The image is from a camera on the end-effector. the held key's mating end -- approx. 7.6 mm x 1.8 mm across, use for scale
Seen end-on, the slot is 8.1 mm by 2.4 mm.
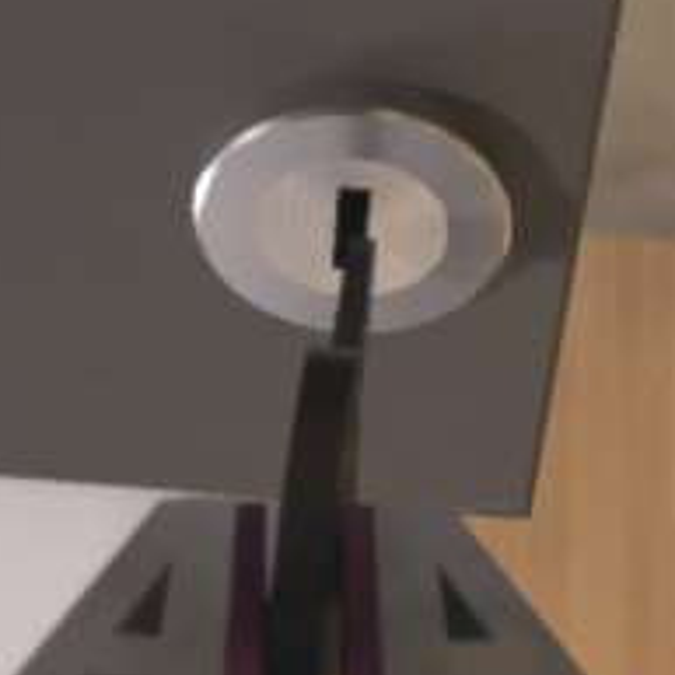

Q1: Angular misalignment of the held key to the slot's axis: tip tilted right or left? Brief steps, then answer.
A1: Tip at (362, 249)
30 mm back along its center line: (315, 585)
If it were straight, that would be at (343, 626)
The difference has a component of 30.0 px left
At about 17.53 px/mm, that's 30.0 / 17.53 = 1.7 mm
Its rear end leans asin(1.7 / 30) = 3° that way, so its tip points right
Answer: right
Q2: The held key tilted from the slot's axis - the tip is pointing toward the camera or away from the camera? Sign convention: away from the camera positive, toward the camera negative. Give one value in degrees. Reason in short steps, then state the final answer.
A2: If it were straight, the held key would be seen about 46° from end-on
It's seen about 39° from end-on
Its rear end leans 46 - 39 = 7° toward the camera, so its tip points away from the camera
Answer: +7
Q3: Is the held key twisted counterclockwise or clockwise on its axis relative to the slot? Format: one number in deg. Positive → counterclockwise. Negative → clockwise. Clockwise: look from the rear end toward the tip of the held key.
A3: +2
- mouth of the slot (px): (351, 229)
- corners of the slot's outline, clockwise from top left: (337, 186), (372, 188), (364, 270), (331, 267)
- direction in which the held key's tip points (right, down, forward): [0.13, -0.52, 0.84]
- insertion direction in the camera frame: [0.08, -0.62, 0.78]
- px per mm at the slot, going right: 14.3
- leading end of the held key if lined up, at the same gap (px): (350, 250)
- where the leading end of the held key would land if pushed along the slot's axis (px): (363, 228)
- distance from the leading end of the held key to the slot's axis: 0.9 mm
